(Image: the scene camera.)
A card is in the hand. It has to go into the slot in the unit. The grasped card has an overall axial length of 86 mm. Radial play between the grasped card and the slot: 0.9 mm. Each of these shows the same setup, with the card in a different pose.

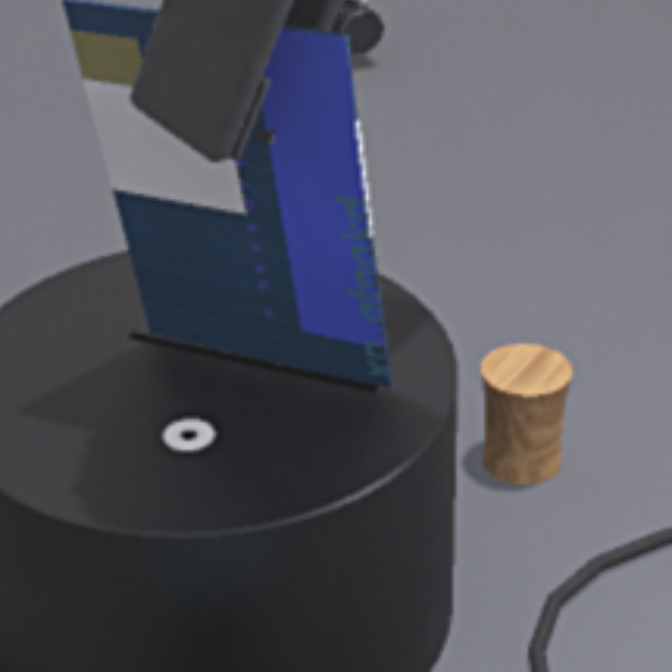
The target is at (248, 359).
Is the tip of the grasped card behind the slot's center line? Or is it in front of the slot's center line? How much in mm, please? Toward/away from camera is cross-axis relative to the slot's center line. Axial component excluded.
2.4 mm in front

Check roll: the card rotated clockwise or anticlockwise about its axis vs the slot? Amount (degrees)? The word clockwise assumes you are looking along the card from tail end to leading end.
1° clockwise

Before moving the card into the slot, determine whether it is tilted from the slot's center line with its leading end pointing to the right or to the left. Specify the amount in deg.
6° right

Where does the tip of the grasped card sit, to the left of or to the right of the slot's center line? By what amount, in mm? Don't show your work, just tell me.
3.9 mm right
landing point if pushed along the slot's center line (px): (267, 364)

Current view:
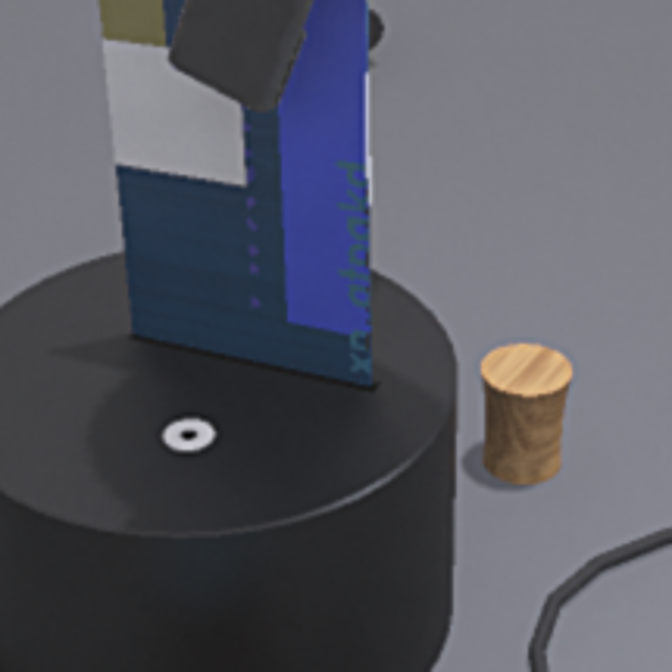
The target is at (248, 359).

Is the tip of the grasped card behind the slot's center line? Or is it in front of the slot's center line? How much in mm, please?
0.0 mm

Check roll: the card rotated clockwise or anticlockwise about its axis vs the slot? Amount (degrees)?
0°

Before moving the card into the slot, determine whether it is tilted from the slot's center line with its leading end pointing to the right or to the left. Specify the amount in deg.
0°

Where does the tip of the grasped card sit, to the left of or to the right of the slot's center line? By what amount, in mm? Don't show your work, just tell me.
0.0 mm
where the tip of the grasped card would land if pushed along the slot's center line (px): (248, 359)

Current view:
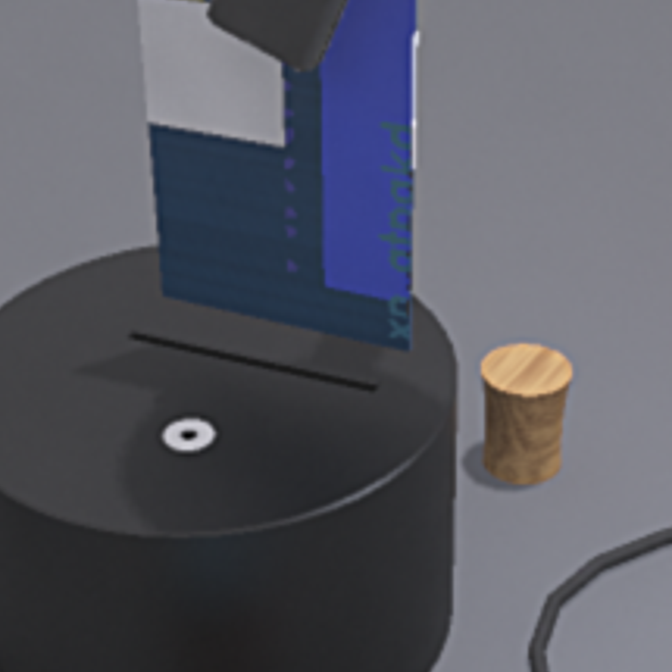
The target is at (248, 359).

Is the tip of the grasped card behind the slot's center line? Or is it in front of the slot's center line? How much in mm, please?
3.5 mm in front

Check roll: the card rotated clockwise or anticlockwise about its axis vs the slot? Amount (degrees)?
0°

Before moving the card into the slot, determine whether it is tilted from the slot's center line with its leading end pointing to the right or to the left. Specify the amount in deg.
0°

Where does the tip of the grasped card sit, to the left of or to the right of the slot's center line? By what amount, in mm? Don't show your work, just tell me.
7.3 mm right
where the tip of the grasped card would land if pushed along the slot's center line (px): (284, 366)

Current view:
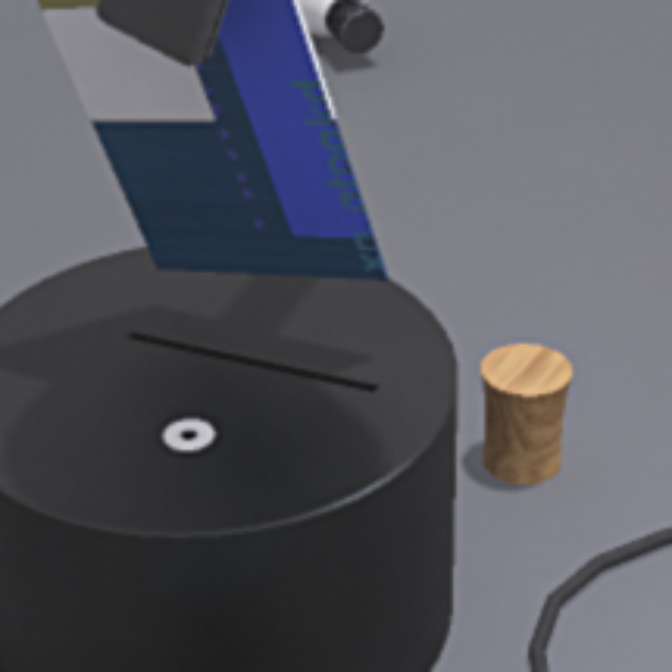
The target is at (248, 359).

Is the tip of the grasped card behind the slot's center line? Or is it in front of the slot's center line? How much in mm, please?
11.1 mm behind

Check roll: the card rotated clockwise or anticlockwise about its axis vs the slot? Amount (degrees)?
0°

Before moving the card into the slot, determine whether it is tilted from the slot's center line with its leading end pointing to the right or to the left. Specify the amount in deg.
15° right

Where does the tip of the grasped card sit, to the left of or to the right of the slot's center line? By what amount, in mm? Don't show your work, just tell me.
5.2 mm right
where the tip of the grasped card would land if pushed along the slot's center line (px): (271, 328)

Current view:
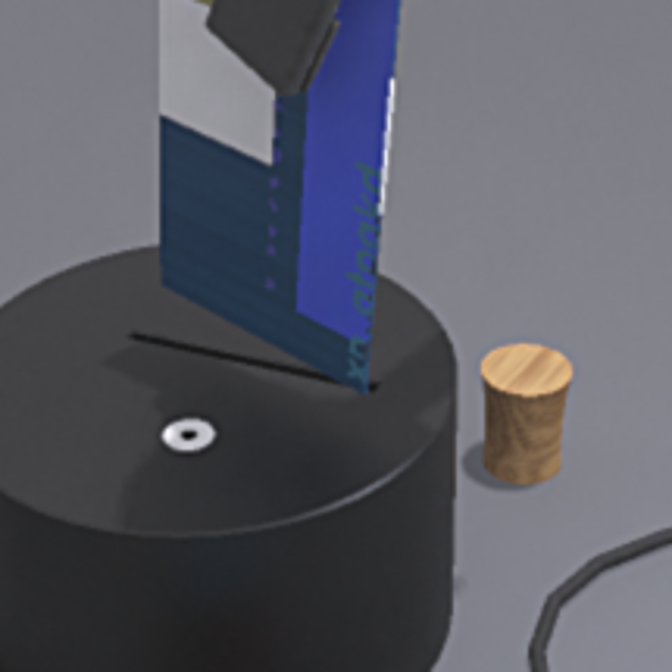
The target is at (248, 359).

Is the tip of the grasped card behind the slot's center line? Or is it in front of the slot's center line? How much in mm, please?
5.5 mm in front

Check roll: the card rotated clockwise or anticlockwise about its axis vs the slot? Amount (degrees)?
17° clockwise

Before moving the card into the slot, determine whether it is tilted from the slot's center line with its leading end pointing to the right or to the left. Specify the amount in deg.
4° left

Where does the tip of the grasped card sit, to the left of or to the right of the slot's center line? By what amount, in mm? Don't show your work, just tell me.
2.4 mm right
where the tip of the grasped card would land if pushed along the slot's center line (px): (260, 373)

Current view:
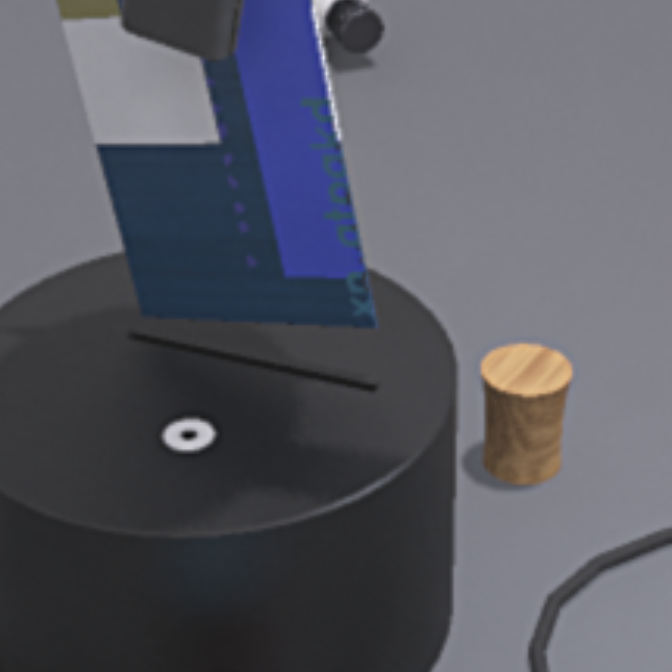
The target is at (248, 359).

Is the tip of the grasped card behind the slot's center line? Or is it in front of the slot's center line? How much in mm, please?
3.5 mm behind

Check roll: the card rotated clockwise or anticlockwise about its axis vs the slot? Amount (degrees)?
0°

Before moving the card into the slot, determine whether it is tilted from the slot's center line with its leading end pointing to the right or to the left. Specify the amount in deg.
9° right

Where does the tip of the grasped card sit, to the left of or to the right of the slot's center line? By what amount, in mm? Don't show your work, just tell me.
1.9 mm right
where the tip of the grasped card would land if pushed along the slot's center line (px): (257, 349)

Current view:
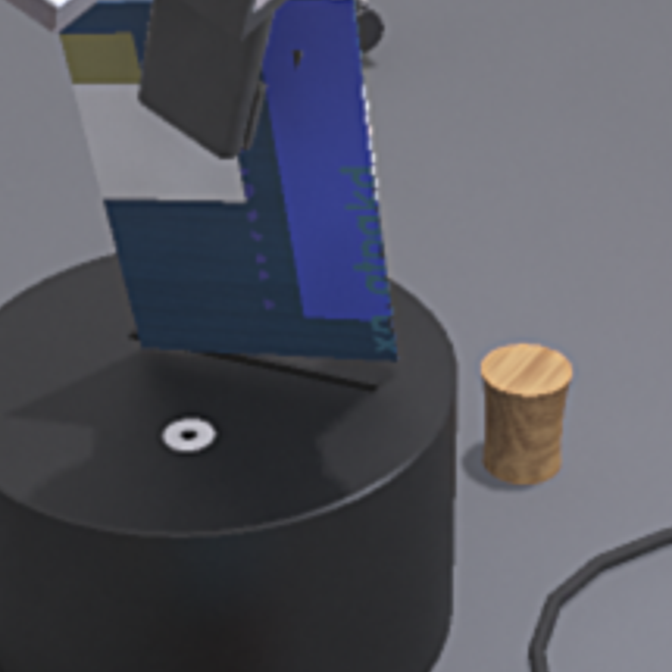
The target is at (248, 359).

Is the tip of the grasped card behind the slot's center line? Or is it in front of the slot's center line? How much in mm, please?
1.8 mm in front

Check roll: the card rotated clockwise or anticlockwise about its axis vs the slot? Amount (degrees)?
11° anticlockwise

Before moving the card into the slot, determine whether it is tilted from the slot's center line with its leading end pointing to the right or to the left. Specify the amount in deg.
6° right

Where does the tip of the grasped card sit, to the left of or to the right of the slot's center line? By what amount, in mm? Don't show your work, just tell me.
3.8 mm right
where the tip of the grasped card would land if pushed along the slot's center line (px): (267, 363)

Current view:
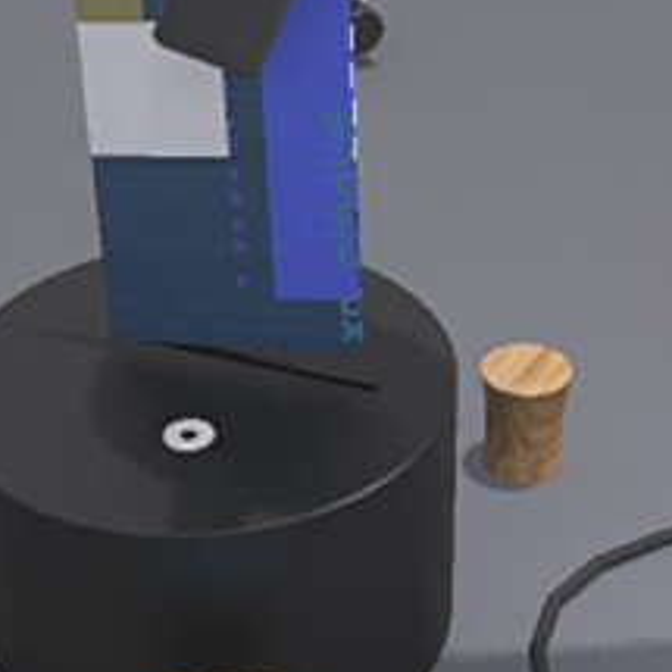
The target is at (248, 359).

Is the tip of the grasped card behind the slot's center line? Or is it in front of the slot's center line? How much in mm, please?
0.5 mm in front

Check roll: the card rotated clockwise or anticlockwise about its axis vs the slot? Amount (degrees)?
10° anticlockwise

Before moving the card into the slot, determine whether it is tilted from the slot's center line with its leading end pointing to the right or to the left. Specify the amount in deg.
1° right

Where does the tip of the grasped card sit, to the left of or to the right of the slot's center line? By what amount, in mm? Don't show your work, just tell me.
2.7 mm left
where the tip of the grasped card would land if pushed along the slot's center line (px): (235, 361)
